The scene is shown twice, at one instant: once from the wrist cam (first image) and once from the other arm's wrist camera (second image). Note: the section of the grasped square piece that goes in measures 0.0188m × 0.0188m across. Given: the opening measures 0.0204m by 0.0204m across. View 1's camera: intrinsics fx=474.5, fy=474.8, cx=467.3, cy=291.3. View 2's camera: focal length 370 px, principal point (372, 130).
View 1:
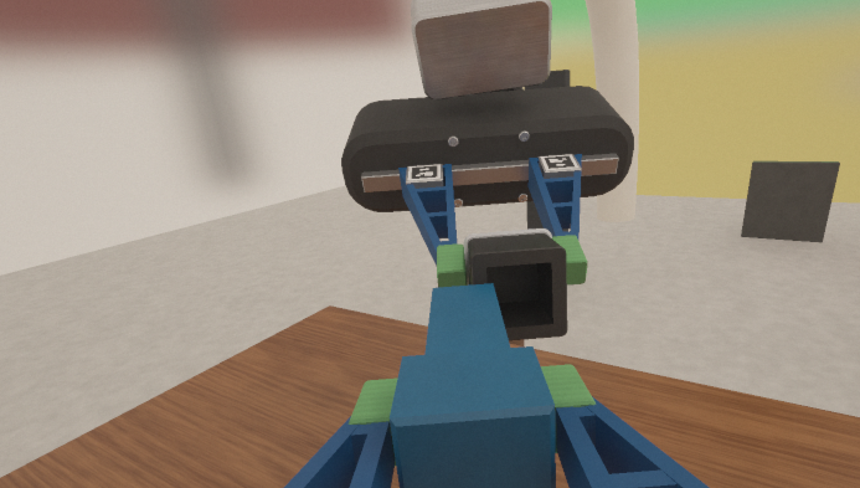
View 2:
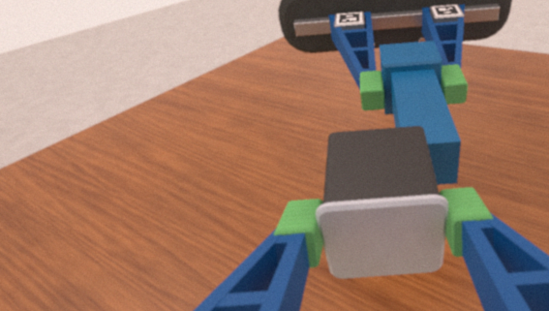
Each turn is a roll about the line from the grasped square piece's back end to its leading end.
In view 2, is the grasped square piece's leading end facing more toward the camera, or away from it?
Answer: toward
